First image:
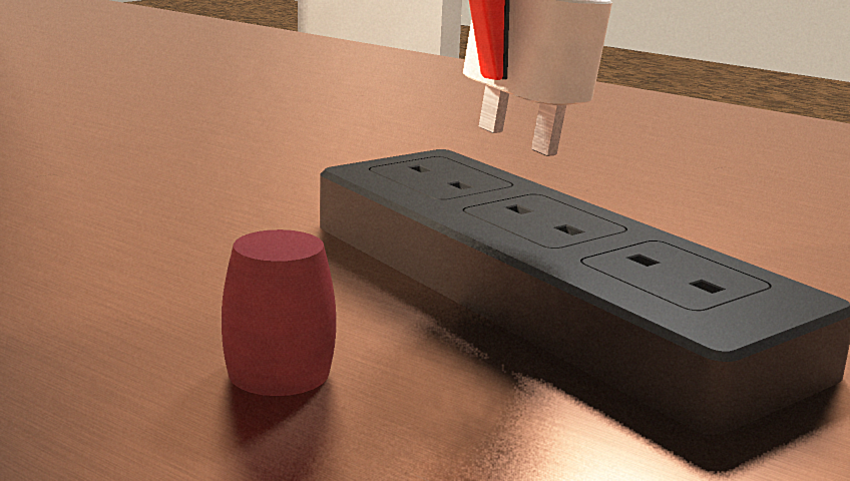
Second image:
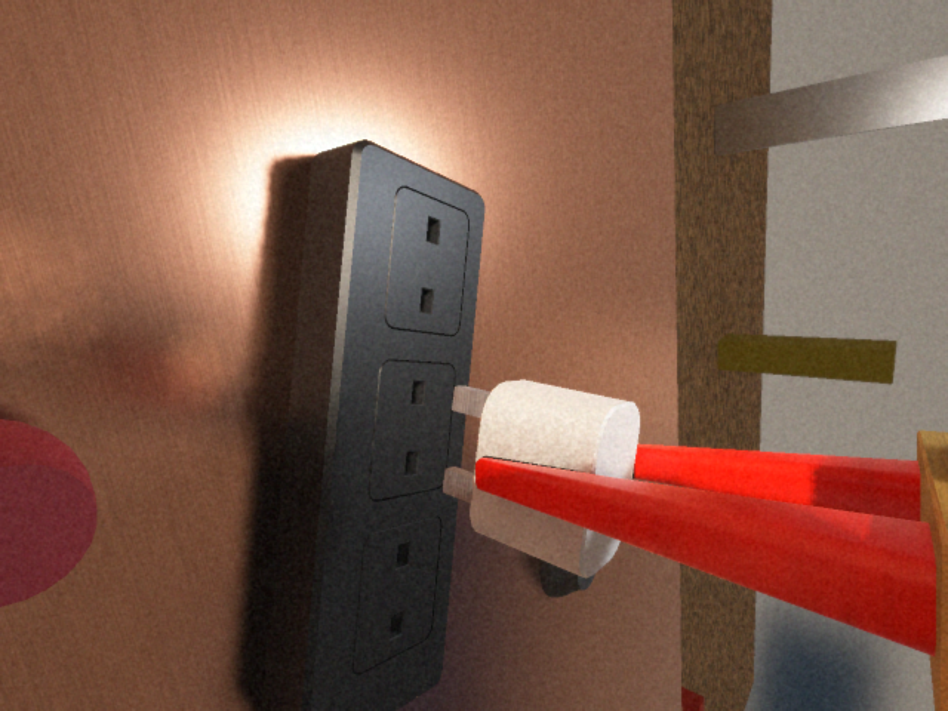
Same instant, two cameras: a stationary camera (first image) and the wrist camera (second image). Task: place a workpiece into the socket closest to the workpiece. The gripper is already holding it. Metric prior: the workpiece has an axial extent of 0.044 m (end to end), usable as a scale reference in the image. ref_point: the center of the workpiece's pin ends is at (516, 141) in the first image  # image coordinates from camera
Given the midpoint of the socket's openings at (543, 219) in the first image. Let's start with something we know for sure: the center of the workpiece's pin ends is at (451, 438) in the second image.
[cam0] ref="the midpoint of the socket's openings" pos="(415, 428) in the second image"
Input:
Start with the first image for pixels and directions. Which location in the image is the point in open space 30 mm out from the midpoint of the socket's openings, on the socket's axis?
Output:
(552, 122)
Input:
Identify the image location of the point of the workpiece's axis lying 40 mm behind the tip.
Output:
(541, 3)
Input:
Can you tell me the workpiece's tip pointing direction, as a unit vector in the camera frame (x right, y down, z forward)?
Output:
[-0.14, 0.92, 0.36]
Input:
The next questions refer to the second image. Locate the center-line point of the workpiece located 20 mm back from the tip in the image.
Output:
(516, 458)
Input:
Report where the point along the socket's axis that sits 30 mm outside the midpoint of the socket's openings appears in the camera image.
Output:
(491, 445)
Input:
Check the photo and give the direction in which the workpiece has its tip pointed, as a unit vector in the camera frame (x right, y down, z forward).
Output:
[-0.80, -0.15, 0.58]
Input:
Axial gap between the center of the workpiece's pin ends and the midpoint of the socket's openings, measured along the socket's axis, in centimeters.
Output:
2.54 cm
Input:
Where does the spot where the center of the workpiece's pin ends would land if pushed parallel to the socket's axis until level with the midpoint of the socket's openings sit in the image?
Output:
(387, 423)
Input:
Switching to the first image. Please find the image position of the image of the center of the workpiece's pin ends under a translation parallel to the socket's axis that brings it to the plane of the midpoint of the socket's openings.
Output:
(510, 223)
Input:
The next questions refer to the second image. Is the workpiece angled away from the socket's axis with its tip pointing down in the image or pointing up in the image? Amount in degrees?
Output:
up, 3.4°
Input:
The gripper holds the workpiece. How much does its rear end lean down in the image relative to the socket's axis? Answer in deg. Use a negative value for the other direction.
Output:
3.4
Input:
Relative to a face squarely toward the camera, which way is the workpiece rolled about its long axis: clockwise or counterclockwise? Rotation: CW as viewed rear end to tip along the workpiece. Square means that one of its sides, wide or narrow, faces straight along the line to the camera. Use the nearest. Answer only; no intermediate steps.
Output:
counterclockwise
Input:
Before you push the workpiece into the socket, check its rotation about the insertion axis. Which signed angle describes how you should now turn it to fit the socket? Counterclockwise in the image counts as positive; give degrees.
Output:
-3.4°
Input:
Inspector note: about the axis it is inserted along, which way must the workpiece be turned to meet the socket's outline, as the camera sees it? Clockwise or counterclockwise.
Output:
clockwise
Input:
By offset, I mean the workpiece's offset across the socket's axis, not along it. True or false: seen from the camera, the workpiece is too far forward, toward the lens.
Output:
True
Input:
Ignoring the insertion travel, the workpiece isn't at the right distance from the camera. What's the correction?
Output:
Move it farther from the camera.
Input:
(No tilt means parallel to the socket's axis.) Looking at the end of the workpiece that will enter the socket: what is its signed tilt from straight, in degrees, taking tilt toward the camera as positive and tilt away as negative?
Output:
4.8°
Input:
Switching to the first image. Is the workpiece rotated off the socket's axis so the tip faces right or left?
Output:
left
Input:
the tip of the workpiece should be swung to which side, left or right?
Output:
right
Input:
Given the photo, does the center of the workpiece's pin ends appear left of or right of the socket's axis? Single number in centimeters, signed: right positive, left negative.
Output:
-0.99
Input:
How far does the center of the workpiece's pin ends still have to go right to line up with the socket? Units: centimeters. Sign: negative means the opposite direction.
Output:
0.99
